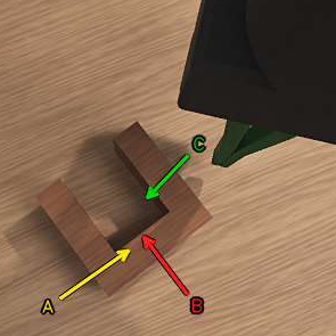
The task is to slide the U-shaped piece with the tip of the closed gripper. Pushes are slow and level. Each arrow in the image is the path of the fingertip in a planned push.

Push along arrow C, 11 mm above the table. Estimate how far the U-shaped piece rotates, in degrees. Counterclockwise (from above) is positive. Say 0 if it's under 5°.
0
